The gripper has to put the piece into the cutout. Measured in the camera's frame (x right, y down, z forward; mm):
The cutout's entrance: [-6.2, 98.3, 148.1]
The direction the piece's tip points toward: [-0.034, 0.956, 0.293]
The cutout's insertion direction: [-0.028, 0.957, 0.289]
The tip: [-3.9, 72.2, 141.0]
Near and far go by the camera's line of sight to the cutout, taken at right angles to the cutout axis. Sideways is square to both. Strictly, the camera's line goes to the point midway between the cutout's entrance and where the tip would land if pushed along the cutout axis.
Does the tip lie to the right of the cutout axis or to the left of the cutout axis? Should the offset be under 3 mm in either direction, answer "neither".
neither
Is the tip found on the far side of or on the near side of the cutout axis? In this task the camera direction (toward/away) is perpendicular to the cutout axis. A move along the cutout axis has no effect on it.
far side
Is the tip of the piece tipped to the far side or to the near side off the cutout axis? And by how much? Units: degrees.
0°
